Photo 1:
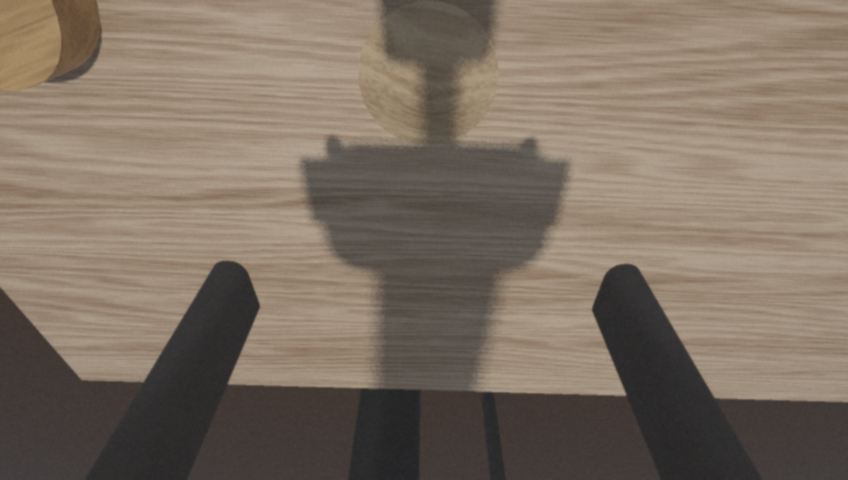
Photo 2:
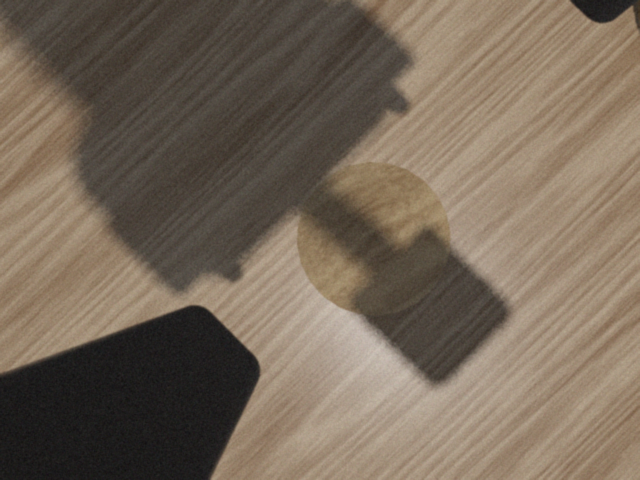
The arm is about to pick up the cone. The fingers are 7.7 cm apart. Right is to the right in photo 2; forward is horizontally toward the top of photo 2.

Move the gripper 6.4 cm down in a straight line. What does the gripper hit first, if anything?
Nothing
